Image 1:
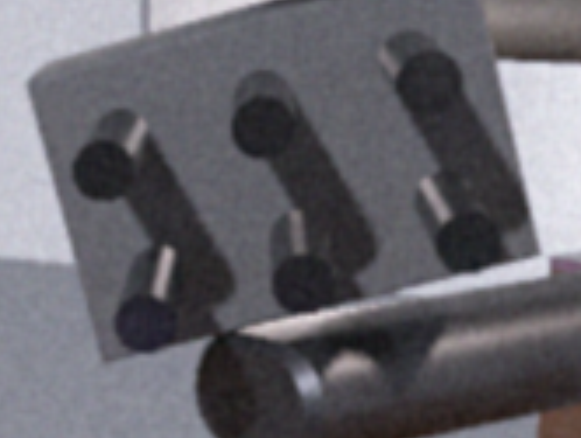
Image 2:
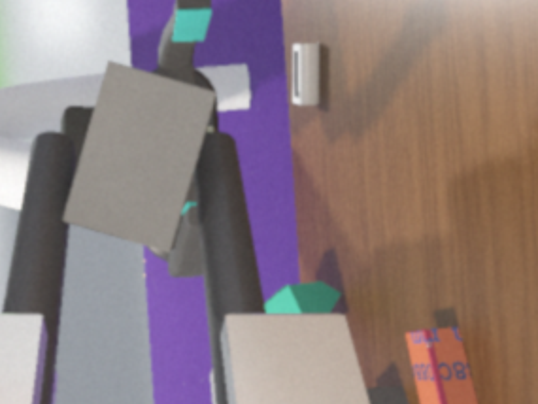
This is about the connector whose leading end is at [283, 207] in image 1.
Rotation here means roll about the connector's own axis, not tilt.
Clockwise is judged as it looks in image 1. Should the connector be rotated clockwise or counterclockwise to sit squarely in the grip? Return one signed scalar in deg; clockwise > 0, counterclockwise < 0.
16

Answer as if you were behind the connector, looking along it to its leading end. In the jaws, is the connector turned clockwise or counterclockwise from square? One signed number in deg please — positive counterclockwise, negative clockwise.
-16

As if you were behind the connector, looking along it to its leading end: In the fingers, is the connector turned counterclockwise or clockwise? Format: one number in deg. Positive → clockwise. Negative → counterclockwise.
16

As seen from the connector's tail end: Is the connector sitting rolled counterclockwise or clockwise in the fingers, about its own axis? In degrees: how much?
clockwise, 16°
